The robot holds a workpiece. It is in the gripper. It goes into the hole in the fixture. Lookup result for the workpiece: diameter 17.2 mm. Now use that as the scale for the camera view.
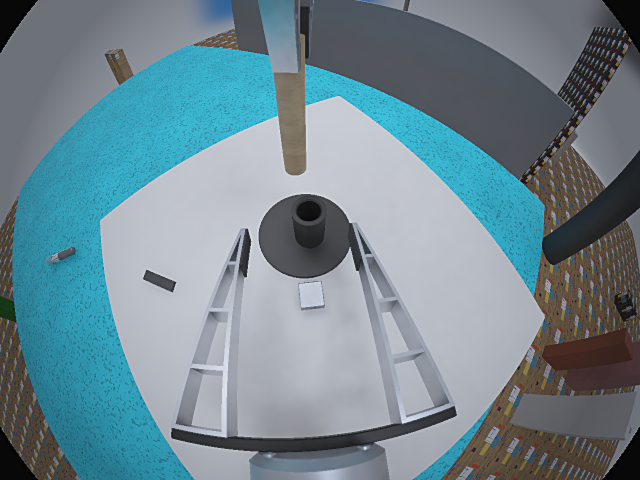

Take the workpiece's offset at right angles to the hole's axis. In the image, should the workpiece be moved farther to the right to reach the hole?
Yes

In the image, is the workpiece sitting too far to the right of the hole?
No

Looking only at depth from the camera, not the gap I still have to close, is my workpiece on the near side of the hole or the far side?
It's on the far side.

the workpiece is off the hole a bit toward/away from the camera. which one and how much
away, 35.6 mm

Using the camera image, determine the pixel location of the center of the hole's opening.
(308, 210)

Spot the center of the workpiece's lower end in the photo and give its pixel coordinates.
(295, 167)

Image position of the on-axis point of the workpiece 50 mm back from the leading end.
(291, 115)

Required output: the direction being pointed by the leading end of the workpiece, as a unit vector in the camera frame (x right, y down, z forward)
[-0.03, 0.42, 0.91]

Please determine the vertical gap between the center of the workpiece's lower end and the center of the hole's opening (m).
0.0076 m

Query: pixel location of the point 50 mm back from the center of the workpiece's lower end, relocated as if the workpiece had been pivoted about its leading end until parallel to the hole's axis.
(291, 115)

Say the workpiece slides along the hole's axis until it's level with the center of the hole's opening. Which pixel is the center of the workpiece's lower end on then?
(296, 173)
